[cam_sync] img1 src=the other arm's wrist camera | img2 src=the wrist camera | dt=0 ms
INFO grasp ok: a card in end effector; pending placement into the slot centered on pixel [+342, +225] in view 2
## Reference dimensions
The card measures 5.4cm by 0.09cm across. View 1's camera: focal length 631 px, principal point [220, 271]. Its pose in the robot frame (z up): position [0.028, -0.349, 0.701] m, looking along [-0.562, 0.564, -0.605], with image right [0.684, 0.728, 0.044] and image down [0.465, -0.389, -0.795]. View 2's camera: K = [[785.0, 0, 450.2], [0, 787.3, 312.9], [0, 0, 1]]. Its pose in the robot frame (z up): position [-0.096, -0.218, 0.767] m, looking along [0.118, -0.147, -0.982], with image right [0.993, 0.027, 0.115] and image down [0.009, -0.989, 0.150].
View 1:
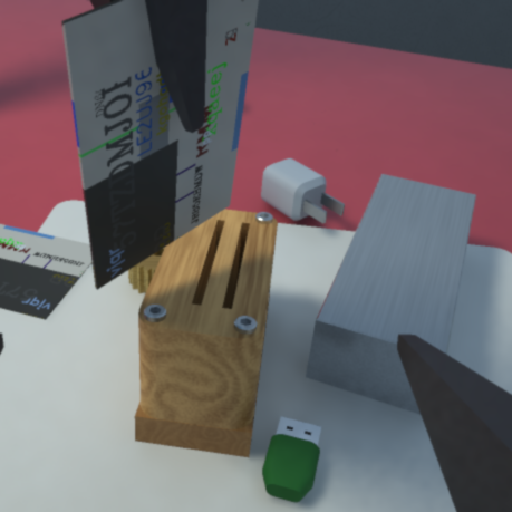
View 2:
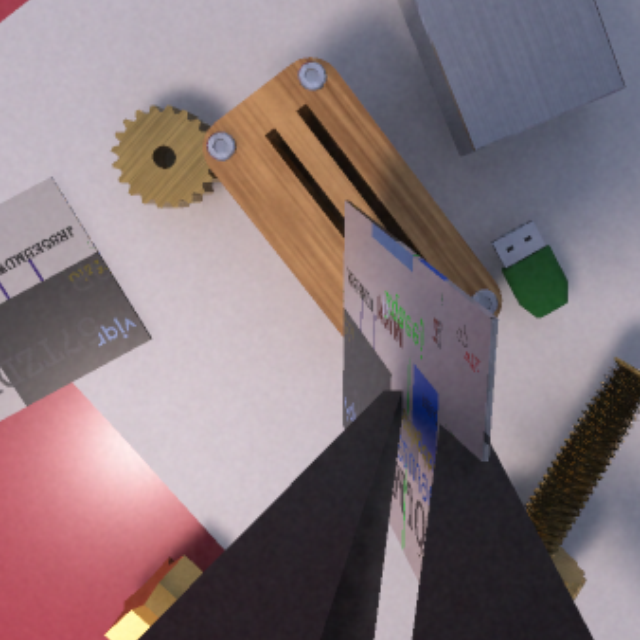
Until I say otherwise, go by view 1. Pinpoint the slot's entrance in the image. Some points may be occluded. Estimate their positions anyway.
[210, 257]
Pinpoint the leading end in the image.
[166, 244]
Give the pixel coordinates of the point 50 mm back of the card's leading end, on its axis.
[169, 118]
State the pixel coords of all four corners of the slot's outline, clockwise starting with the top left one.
[217, 219], [225, 220], [201, 305], [191, 303]
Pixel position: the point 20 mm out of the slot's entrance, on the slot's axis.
[212, 206]
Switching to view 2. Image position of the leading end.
[345, 317]
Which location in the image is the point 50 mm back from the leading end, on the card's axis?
[405, 405]
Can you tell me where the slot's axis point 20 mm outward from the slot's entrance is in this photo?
[336, 223]
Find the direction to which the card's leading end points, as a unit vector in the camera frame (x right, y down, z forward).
[-0.33, -0.30, 0.90]
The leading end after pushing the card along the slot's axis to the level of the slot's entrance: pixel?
[348, 311]
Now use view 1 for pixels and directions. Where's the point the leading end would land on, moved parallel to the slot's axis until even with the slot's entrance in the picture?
[166, 281]
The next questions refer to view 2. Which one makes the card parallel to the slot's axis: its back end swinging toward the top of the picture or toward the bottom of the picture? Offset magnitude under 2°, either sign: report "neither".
up
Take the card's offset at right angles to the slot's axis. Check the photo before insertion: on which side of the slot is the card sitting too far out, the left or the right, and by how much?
The right, 1 mm
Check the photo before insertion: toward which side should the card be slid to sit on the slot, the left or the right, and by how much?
The left, 1 mm
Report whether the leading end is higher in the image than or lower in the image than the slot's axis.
lower
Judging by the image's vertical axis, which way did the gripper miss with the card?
Down
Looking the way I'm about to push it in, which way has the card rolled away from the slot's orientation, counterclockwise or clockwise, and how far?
Clockwise, 38°.
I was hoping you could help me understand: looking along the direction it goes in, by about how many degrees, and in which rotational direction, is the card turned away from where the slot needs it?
38° clockwise
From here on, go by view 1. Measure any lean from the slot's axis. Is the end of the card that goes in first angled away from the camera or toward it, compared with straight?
away
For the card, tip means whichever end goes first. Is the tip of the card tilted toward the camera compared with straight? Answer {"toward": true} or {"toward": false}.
{"toward": false}
